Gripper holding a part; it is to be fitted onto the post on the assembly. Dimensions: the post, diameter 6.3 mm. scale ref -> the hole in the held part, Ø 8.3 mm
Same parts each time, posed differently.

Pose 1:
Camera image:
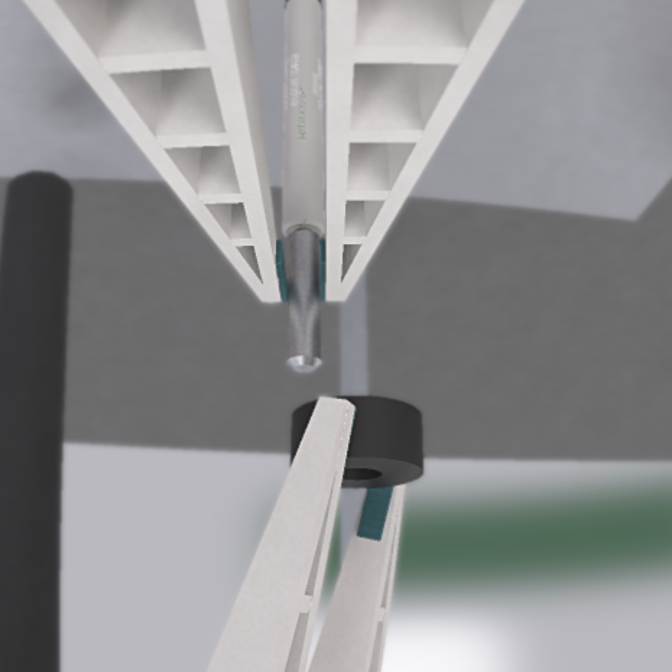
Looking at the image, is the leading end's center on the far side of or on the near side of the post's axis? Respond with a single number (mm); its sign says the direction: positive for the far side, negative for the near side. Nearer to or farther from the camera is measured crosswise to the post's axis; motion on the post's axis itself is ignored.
-4.7
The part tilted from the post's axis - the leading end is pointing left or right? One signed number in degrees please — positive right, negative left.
2
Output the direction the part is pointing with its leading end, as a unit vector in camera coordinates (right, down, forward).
[0.02, -0.93, 0.37]

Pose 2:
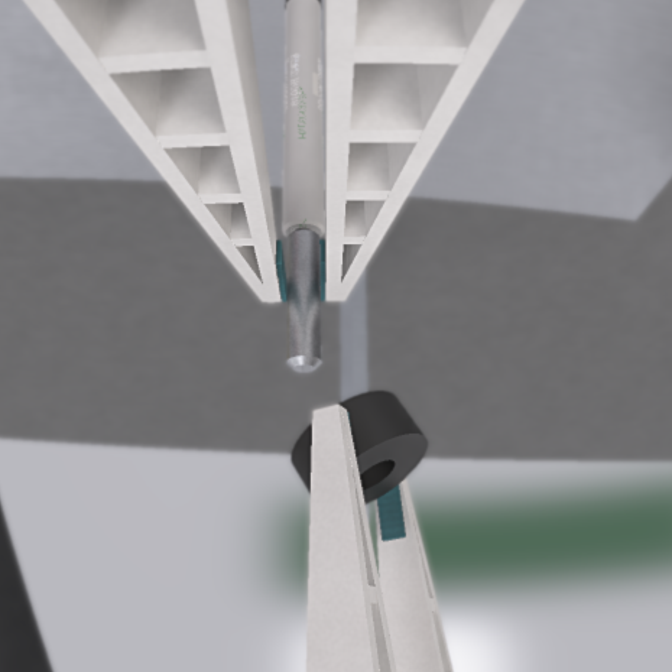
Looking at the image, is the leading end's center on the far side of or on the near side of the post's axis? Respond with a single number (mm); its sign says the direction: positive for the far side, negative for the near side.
2.3
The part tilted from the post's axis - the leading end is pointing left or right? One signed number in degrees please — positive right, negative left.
-28
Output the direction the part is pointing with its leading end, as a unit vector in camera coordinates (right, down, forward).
[-0.48, -0.71, 0.51]

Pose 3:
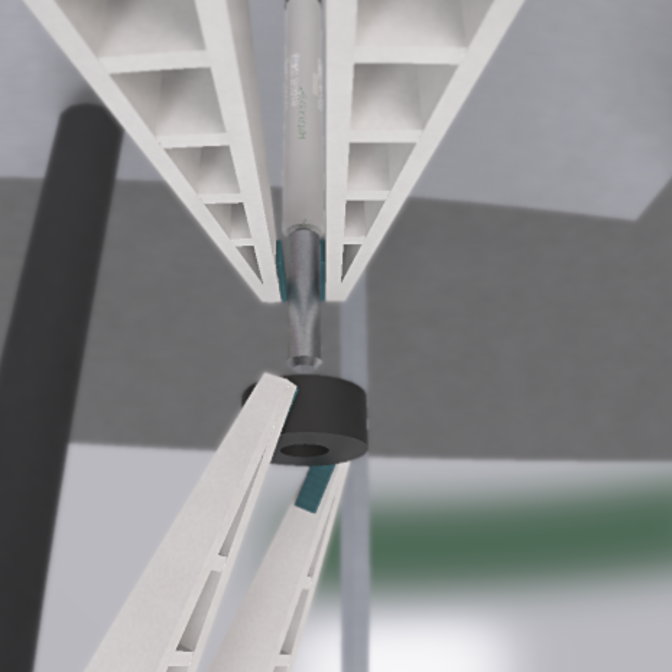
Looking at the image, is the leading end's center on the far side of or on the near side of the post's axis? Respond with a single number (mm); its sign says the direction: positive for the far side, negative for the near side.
0.0
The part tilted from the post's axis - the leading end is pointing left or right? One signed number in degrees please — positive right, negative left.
0
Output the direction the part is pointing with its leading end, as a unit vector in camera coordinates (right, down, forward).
[-0.01, -0.93, 0.38]

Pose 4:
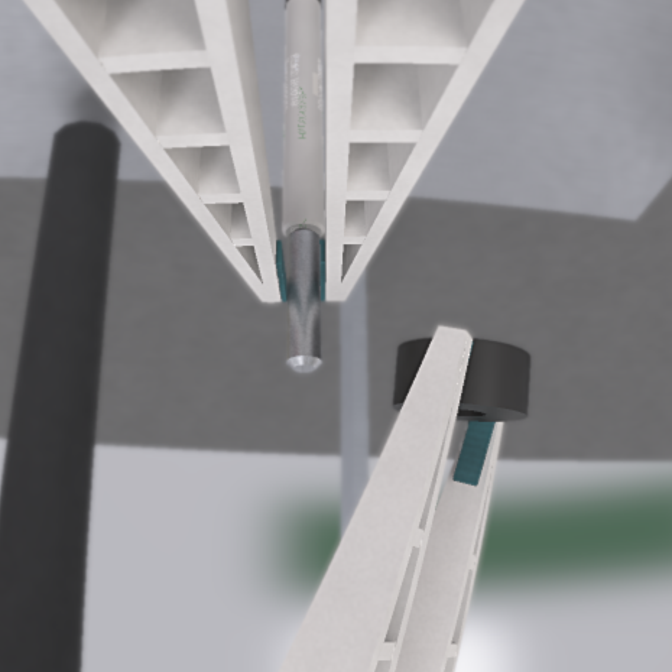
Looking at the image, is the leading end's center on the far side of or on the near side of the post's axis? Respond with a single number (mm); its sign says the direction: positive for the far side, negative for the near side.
-10.8
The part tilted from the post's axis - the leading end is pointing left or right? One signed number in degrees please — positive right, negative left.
7
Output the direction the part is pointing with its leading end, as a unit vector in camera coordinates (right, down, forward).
[0.10, -0.98, 0.18]

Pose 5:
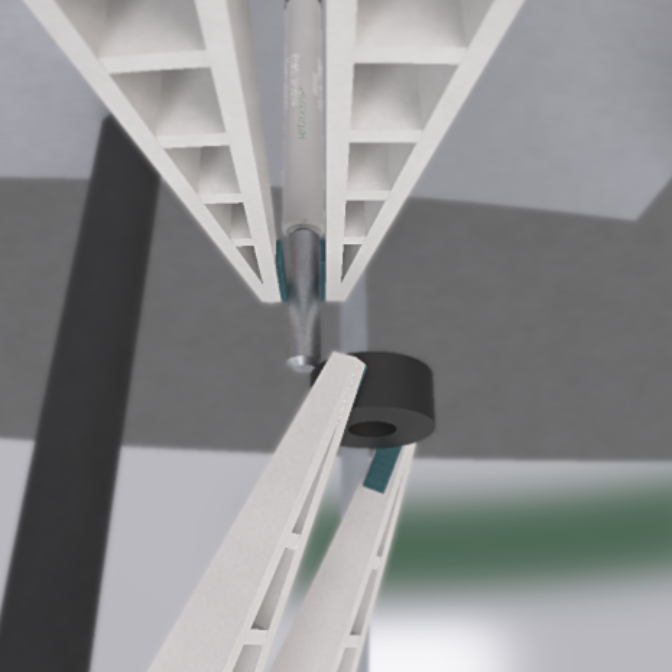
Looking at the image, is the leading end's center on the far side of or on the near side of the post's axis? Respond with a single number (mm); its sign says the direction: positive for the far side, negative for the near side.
0.5
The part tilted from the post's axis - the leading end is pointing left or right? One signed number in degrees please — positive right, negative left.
1
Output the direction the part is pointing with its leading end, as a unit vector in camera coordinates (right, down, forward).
[0.01, -0.91, 0.41]

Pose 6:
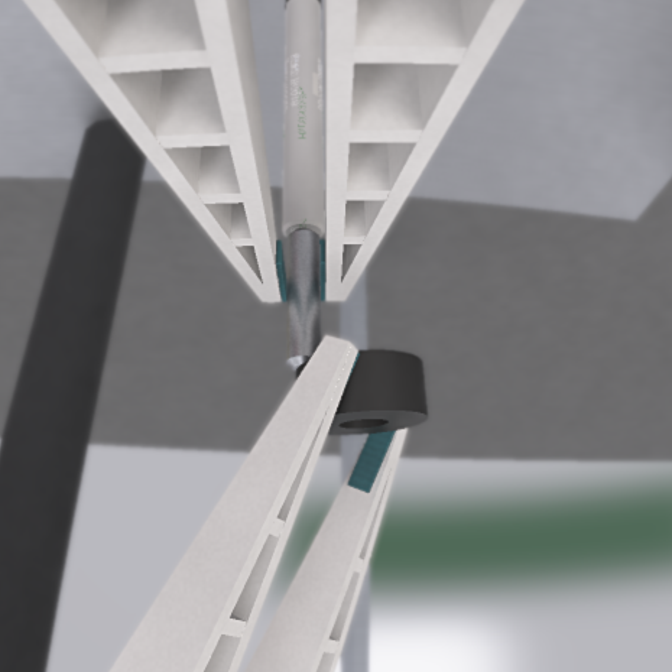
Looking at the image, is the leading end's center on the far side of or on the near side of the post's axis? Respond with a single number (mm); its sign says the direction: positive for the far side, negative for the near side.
-4.4
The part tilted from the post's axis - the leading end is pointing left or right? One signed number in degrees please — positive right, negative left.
-3
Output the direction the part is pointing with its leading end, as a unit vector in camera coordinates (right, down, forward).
[-0.06, -0.96, 0.26]

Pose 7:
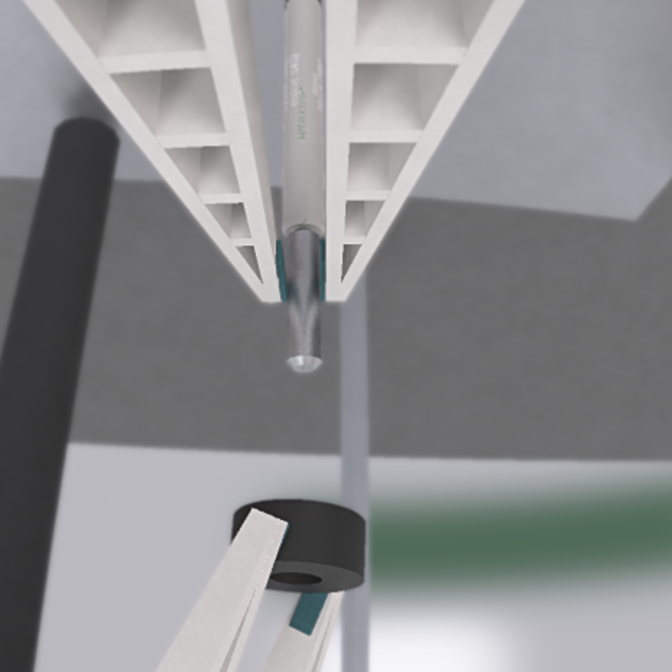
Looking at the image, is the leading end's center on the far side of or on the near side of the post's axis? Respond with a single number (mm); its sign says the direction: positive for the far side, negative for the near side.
-2.1
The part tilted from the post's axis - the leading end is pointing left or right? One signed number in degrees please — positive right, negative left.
4
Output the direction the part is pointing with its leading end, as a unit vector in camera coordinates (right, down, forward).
[0.05, -0.87, 0.49]

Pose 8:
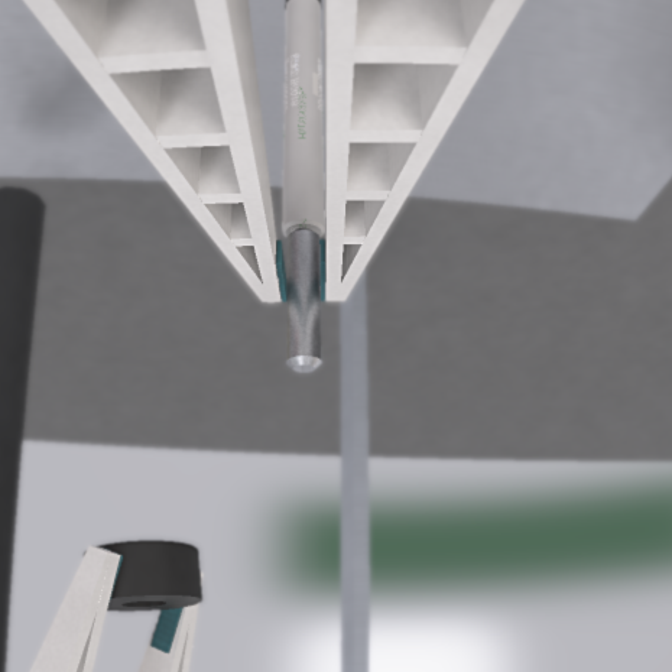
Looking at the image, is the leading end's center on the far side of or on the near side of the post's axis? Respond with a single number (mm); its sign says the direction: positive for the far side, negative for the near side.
18.6
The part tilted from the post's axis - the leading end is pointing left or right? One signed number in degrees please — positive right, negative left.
-6
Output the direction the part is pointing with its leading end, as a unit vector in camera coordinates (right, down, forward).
[-0.12, -0.90, 0.41]
